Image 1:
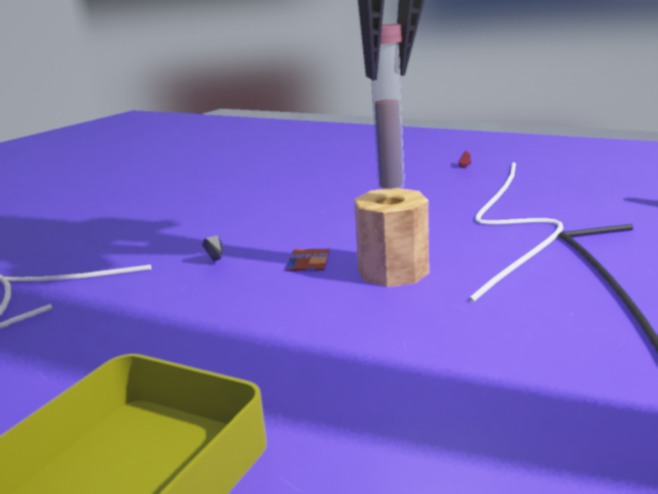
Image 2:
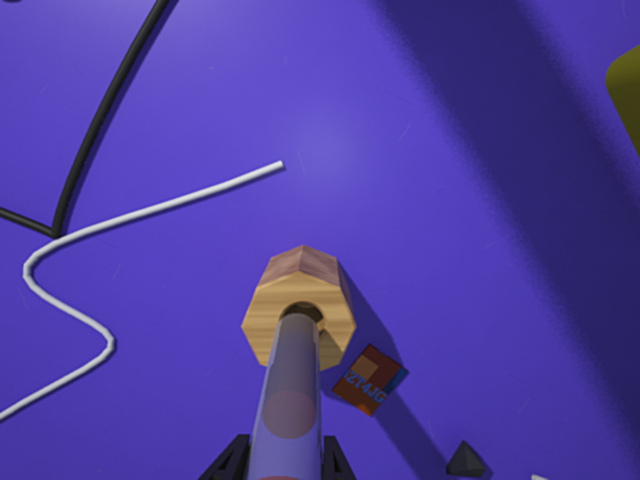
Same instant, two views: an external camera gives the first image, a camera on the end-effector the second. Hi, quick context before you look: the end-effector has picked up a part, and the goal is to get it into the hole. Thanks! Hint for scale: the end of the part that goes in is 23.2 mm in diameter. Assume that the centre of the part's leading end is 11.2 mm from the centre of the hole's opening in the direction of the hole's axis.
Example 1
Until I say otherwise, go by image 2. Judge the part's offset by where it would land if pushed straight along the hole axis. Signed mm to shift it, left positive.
-2.7 mm

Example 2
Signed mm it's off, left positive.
2.7 mm

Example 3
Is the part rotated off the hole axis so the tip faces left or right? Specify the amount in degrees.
Left, 1°
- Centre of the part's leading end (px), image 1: [391, 186]
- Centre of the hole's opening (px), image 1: [389, 199]
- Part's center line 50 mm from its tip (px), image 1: [388, 128]
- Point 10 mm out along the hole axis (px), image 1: [388, 188]
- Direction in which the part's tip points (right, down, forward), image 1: [0.09, 0.92, 0.39]
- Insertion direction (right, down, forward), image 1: [0.07, 0.92, 0.37]
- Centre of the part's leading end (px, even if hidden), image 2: [296, 333]
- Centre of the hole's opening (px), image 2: [303, 324]
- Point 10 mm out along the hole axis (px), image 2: [302, 332]
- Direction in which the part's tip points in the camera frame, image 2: [-0.01, -0.20, 0.98]
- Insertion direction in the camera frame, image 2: [0.01, -0.20, 0.98]
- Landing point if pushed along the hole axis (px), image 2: [298, 324]
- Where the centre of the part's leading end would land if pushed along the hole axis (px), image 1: [391, 198]
